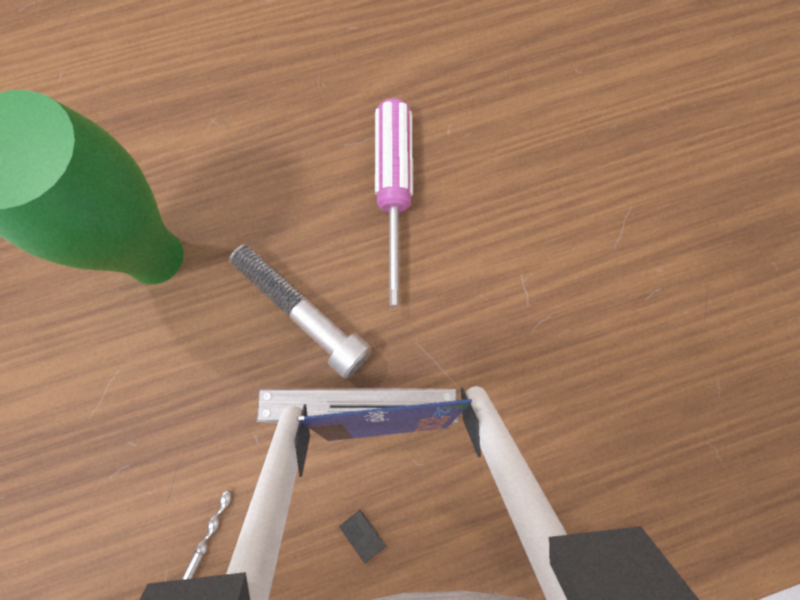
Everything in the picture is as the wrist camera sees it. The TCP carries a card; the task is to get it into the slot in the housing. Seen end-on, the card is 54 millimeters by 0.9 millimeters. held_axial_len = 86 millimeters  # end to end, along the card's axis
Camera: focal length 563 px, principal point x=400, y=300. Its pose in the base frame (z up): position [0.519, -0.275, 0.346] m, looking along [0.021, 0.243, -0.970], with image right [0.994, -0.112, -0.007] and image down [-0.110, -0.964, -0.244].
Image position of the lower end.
x=387, y=433

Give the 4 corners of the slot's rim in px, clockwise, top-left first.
x=331, y=405, x=430, y=405, x=430, y=408, x=331, y=407

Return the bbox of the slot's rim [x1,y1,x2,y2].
[331, 405, 430, 408]

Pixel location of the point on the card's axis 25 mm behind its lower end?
x=387, y=428

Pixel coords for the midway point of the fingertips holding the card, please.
x=385, y=411

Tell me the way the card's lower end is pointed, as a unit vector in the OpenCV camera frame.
[-0.01, 0.31, 0.95]

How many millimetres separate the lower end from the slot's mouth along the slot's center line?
Unclear when looking along the axis: roughly 19 to 51 mm. A side view would settle it.

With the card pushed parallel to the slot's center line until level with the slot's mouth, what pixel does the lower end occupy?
x=389, y=435

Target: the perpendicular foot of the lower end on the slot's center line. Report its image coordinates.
x=377, y=400

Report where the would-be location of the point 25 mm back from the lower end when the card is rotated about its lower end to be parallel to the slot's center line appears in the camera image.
x=385, y=433

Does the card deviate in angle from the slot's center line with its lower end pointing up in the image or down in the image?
Down

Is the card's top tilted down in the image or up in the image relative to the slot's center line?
Up

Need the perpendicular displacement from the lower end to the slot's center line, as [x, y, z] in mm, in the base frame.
[-3.2, 15.2, 0.0]

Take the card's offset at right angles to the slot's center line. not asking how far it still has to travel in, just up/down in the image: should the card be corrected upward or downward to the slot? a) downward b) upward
b

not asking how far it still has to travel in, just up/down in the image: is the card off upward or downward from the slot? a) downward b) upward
a

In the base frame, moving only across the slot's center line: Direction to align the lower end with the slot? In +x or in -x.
-x

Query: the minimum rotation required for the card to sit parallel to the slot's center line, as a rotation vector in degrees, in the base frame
[4, -2, 0]

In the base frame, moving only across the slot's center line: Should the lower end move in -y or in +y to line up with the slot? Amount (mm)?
+y, 15.2 mm

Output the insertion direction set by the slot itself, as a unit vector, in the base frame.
[0.00, 0.00, -1.00]

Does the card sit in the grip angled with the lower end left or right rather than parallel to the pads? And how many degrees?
0°

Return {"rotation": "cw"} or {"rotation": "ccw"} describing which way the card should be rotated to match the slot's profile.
{"rotation": "cw"}

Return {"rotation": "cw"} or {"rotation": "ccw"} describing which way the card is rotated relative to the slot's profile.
{"rotation": "ccw"}

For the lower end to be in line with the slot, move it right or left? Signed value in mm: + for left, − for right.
+4.9

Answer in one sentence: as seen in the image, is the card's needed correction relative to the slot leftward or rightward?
Its needed correction is leftward.
